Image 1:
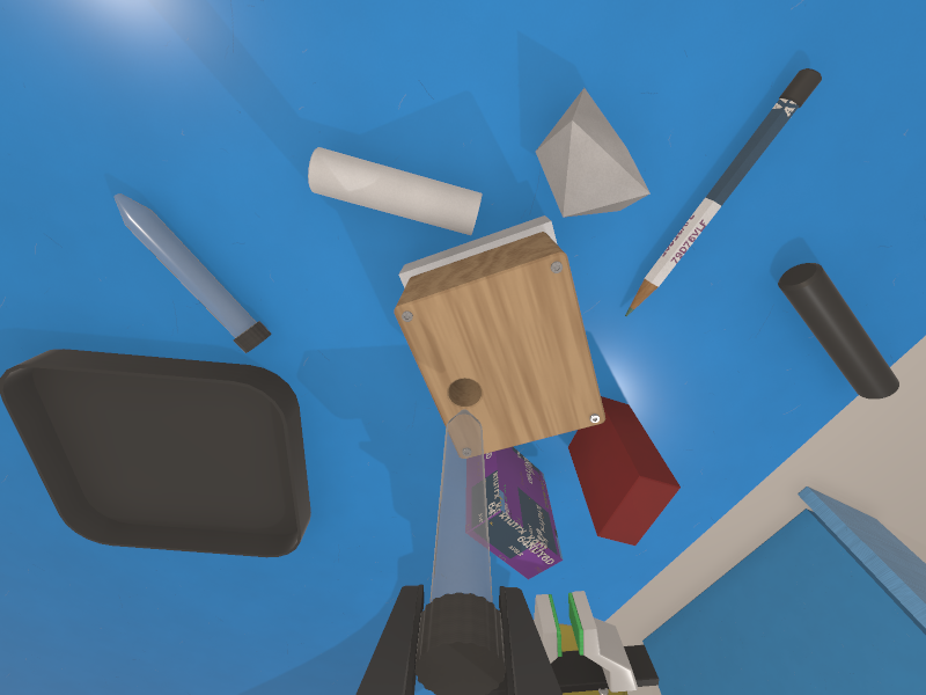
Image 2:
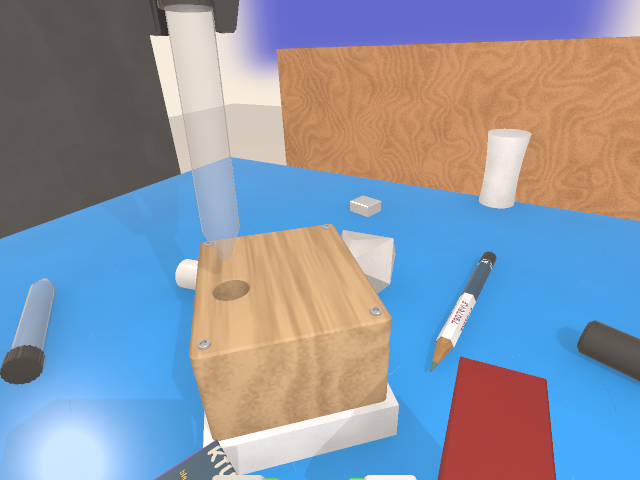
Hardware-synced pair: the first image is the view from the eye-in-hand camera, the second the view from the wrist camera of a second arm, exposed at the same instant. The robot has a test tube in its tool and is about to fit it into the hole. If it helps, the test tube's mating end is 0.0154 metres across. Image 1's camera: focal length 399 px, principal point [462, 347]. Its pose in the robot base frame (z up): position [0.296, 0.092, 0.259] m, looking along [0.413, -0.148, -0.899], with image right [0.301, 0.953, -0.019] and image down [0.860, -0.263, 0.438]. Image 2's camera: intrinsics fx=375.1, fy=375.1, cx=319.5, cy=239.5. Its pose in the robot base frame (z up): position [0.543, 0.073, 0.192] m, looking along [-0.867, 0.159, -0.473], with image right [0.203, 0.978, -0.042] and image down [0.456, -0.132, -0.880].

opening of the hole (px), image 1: [464, 393]
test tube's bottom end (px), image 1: [464, 412]
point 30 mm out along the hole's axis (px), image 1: [463, 432]
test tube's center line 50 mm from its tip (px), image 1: [463, 490]
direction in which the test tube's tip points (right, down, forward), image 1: [0.01, -0.37, 0.93]
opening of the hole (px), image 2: [231, 288]
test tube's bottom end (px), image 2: [225, 258]
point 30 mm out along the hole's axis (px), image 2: [220, 230]
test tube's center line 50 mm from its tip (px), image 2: [208, 141]
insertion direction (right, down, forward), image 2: [0.04, 0.88, 0.47]
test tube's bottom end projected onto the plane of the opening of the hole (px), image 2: [231, 288]
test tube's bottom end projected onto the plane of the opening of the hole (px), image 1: [464, 393]
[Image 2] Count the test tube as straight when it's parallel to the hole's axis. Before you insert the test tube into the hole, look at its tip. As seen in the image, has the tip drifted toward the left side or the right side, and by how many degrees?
The left side, 2 degrees
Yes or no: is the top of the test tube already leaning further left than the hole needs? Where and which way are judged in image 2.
no
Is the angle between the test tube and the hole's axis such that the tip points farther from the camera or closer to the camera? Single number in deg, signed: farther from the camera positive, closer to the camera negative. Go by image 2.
-4
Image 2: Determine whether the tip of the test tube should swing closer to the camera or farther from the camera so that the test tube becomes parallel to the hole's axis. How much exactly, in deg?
farther, 4°
